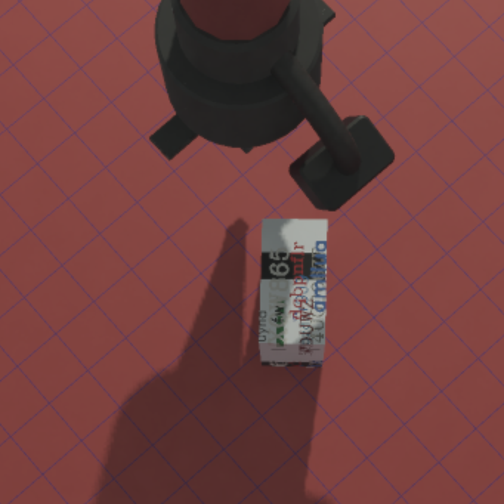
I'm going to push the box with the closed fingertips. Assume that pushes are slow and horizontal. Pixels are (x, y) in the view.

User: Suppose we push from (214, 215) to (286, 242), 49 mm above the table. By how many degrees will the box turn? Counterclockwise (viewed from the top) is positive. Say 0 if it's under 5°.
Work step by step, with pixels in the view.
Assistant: In the view, it goes mostly right.
The center of mass is at (293, 295).
The push's line passes above the center of mass.
Pushing right, above the center of mass, turns it clockwise.
Answer: -17
